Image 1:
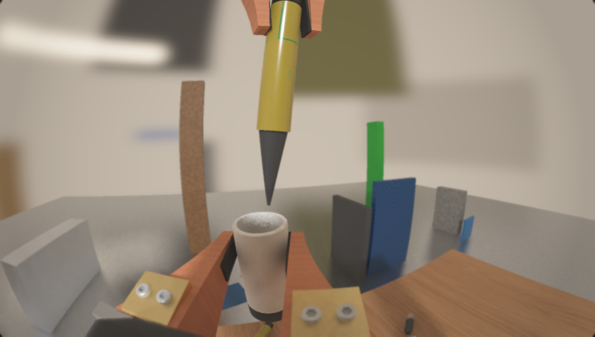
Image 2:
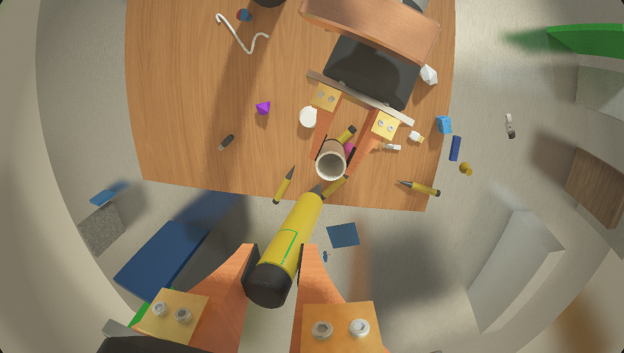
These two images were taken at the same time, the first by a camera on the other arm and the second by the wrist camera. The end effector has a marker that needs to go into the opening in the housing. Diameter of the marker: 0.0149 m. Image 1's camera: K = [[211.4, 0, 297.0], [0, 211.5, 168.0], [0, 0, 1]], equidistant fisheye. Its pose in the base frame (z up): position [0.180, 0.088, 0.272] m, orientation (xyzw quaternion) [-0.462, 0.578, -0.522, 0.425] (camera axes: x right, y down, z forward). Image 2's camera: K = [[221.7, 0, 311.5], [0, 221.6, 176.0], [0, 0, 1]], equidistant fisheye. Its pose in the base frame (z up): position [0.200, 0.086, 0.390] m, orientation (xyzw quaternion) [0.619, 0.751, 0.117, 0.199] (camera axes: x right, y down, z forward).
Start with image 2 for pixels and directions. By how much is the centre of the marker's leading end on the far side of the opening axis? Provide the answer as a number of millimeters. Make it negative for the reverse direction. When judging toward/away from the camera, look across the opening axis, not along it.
12.8
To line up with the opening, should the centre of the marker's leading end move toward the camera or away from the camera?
toward
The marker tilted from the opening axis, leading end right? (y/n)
yes
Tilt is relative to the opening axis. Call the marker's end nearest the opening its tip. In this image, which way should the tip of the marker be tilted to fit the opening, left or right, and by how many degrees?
Left, 7 degrees
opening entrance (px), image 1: (259, 222)
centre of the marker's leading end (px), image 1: (268, 205)
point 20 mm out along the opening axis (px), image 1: (255, 173)
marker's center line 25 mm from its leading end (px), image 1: (271, 150)
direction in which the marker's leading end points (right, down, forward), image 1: [-0.08, 0.99, 0.15]
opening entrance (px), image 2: (330, 166)
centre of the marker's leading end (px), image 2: (320, 183)
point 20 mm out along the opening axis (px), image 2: (330, 176)
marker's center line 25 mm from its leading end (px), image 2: (313, 197)
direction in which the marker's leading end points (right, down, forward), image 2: [0.22, -0.34, 0.92]
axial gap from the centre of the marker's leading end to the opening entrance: 2.0 mm
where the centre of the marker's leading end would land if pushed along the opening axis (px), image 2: (320, 182)
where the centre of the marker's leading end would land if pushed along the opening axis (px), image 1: (268, 209)
